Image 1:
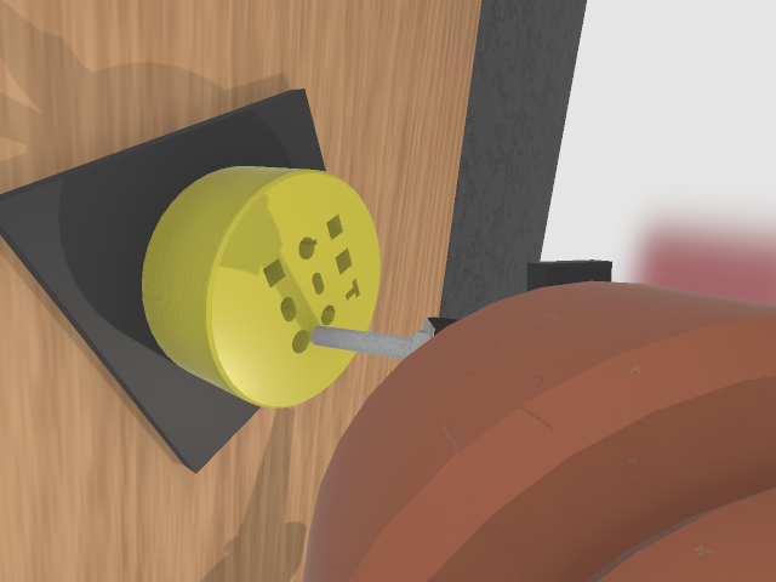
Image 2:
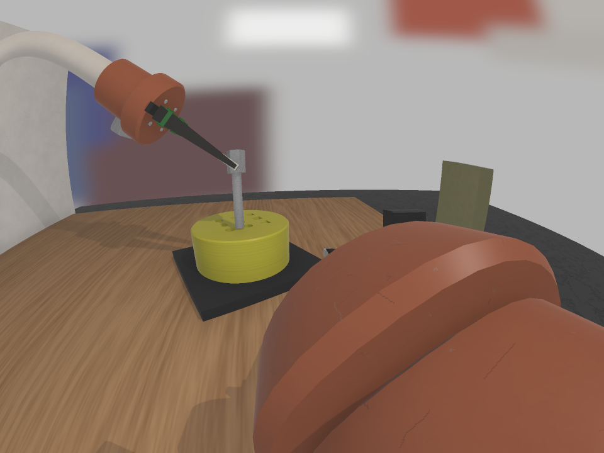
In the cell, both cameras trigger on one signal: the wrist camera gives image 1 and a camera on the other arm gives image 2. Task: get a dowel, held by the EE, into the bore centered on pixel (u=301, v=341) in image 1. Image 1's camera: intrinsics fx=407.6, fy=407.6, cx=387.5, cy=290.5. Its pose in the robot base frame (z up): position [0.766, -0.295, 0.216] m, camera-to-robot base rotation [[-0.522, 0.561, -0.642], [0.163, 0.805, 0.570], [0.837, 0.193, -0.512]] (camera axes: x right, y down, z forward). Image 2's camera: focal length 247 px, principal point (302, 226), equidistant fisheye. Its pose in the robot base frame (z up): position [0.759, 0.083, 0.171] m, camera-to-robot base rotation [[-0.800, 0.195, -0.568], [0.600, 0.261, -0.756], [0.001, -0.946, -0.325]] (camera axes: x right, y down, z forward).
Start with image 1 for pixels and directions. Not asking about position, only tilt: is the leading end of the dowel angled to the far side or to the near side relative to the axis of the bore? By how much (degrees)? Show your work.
Leading end at (318, 335)
50 mm back along its center line: (400, 347)
If it were straight, that would be at (400, 362)
The difference has a component of 3.8 px to the near side
At about 1.0 px/mm, that's 3.8 / 1.0 = 3.8 mm
Its back end leans asin(3.8 / 50) = 4° that way, so its leading end points to the far side
So: 4 deg to the far side
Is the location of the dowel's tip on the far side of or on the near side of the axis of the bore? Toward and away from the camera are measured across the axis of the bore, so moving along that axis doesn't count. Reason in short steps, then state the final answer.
Image 1: leading end at (318, 335), bore at (301, 341)
Image 2: leading end at (239, 227), bore at (230, 229)
Let g be the gap along the axis, d the offset away from image 1's camera, and s the offset downward in image 1
s ≈ -5.7 mm
In image 1 it looks 7.0 mm out along the axis: 0.76 g + 0.65 d + 0.01 s = 7.0
In image 2 it looks 1.3 mm out along the axis: 0.95 g - 0.18 d - 0.27 s = 1.3
Solving: g = 1.5 mm, d = 9.1 mm
So: Far side
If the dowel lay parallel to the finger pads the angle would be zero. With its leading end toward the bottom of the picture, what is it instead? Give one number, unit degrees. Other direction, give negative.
0
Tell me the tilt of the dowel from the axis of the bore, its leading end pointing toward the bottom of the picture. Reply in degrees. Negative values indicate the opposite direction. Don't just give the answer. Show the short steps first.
Leading end at (318, 335)
50 mm back along its center line: (400, 347)
If it were straight, that would be at (400, 362)
The difference has a component of 14.5 px toward the top of the picture
At about 2.22 px/mm, that's 14.5 / 2.22 = 6.5 mm
Its back end leans asin(6.5 / 50) = 7° that way, so its leading end points toward the bottom of the picture
So: 7
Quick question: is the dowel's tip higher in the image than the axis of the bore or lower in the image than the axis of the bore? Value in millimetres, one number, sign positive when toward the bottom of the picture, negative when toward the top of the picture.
-5.7
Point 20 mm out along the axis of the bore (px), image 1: (331, 352)
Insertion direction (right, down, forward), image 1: [-0.84, -0.19, 0.51]
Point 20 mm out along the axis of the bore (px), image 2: (228, 212)
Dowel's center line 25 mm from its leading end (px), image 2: (238, 205)
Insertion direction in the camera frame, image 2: [0.00, 0.95, 0.33]
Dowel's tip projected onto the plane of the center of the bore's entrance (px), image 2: (240, 228)
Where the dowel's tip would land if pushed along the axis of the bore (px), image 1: (316, 334)
